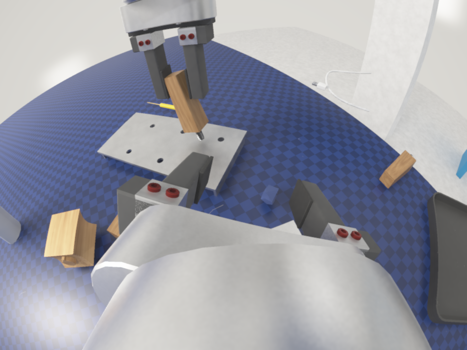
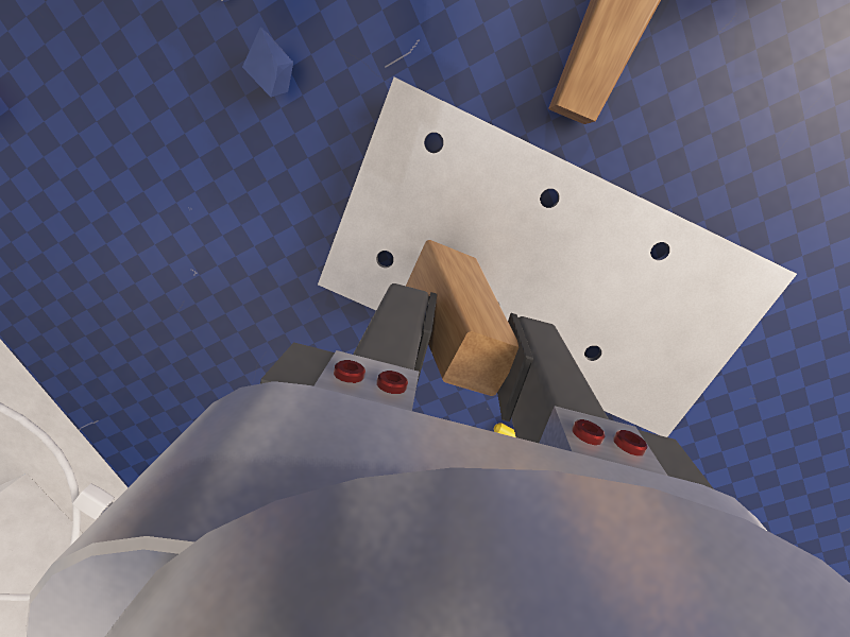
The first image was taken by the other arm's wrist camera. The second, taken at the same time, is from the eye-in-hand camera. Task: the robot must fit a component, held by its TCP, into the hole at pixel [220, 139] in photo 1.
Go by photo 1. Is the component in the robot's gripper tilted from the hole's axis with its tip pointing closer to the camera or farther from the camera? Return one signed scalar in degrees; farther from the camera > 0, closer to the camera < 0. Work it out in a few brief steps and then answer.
If it were straight, the component would be seen about 51° from end-on
It's seen about 61° from end-on
Its back end leans 61 - 51 = 10° farther from the camera, so its tip points closer to the camera
Answer: -10
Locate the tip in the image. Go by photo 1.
[201, 138]
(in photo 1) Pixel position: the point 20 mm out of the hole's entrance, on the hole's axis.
[219, 126]
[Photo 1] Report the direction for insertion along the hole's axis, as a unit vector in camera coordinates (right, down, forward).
[0.05, 0.63, 0.77]
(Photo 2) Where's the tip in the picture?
[434, 259]
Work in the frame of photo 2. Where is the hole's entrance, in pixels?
[385, 259]
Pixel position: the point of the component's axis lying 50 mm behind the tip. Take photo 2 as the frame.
[456, 307]
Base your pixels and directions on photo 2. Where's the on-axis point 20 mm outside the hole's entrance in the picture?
[377, 269]
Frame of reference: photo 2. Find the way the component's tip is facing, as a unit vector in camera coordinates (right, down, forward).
[-0.14, -0.46, 0.88]
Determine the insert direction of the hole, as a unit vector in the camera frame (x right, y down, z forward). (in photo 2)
[0.07, -0.35, 0.94]
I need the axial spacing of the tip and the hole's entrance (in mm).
4.4 mm
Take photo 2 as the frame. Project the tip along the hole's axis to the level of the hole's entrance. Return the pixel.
[434, 257]
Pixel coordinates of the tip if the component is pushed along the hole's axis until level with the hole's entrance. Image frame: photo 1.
[202, 141]
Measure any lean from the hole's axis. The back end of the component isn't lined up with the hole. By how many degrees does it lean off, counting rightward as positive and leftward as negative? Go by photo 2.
+12°
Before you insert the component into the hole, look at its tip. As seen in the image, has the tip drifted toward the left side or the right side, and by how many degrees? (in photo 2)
The left side, 12 degrees
